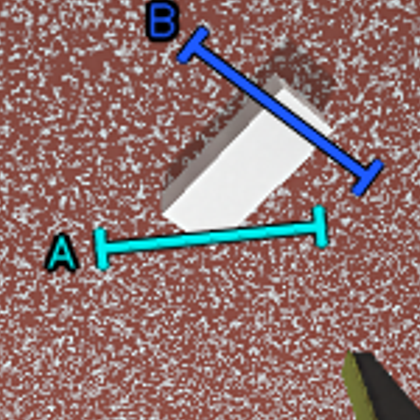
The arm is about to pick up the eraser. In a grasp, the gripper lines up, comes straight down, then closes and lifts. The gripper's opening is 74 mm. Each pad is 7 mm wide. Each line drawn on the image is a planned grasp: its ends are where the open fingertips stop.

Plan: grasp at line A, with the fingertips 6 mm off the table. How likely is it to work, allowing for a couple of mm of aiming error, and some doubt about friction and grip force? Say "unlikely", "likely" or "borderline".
unlikely
